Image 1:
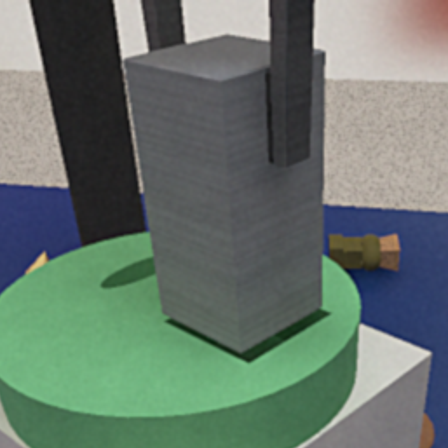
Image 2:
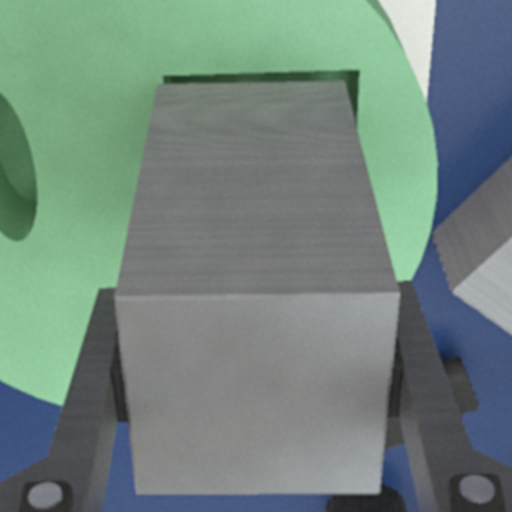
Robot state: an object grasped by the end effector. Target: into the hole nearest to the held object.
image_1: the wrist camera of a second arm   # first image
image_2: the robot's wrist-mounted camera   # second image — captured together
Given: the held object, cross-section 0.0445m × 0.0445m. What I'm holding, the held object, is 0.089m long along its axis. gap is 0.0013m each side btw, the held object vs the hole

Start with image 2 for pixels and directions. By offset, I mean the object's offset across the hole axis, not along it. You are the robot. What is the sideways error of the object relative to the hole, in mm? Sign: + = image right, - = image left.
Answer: -2.9 mm
